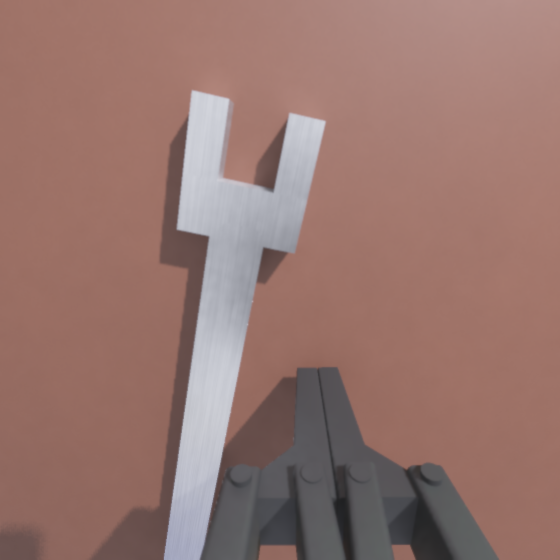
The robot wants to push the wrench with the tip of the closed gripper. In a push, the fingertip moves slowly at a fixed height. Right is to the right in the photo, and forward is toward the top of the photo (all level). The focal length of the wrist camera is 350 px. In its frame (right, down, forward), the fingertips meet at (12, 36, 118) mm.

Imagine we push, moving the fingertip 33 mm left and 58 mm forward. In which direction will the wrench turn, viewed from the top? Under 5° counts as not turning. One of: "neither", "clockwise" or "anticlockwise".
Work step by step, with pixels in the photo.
The push goes from (317, 385) to (204, 210).
In the photo, it goes mostly up.
The center of mass is at (215, 372).
The push's line passes right of the center of mass.
Pushing up, right of the center of mass, turns it counterclockwise.
Answer: anticlockwise

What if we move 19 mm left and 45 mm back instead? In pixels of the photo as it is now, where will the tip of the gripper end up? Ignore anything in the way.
(263, 483)

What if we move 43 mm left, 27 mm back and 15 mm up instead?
(185, 482)

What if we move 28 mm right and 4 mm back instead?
(398, 395)

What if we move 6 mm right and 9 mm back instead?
(333, 408)
